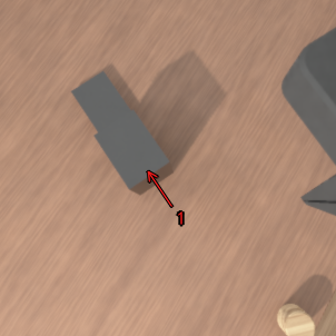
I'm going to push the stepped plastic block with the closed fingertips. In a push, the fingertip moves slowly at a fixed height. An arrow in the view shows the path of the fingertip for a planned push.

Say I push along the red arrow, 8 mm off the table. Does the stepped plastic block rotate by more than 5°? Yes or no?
No
